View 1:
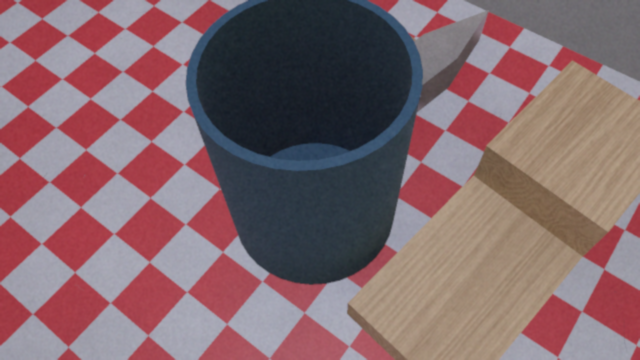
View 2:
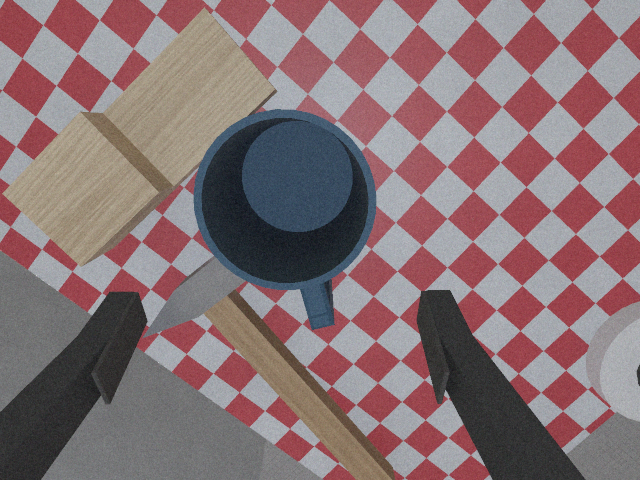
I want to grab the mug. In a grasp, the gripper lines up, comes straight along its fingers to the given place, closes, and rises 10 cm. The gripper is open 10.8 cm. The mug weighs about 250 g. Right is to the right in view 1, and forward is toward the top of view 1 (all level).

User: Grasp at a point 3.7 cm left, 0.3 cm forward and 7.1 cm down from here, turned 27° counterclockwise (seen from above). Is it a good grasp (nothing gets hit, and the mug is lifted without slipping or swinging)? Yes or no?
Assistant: Yes
